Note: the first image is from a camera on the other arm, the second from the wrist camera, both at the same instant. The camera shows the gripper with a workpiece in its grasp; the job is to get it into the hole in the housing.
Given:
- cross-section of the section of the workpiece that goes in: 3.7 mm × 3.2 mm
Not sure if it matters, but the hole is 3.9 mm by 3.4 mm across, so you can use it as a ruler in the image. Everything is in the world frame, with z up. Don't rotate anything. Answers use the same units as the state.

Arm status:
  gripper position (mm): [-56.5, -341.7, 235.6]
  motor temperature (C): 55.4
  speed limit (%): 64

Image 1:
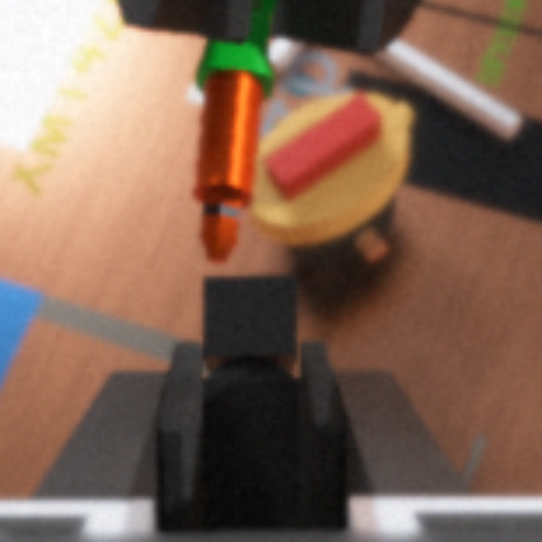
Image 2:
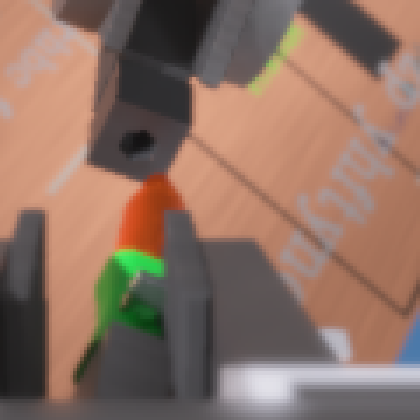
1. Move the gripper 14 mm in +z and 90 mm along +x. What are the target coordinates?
[33.5, -341.7, 249.6]
